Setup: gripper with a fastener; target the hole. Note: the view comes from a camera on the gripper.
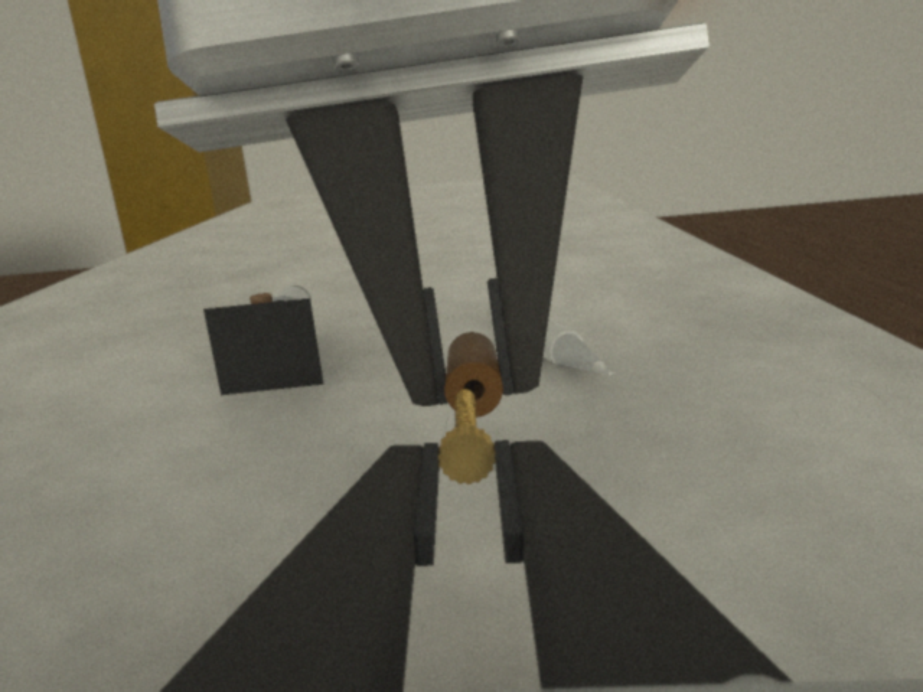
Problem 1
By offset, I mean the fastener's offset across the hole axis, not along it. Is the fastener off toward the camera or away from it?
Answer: toward

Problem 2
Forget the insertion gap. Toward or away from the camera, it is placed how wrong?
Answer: Too much toward the camera

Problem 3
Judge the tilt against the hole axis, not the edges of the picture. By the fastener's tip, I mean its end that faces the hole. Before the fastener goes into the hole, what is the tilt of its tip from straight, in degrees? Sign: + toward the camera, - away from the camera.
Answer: +6°

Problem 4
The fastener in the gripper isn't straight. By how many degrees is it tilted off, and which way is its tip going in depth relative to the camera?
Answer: 6°, tip toward the camera

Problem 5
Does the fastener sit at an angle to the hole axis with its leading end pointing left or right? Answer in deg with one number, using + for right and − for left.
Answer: -1

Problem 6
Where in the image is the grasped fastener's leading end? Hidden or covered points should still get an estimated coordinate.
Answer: (464, 398)

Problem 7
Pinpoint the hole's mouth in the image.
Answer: (473, 390)

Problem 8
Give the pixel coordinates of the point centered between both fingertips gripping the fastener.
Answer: (467, 454)

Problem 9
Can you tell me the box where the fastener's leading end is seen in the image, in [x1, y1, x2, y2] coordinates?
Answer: [454, 389, 474, 407]

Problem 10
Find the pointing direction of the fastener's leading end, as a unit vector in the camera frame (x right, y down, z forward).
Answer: [-0.01, -0.34, 0.94]

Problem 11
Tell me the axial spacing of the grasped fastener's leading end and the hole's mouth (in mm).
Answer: 17.7

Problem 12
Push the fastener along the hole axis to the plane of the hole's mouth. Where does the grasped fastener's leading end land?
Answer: (464, 374)
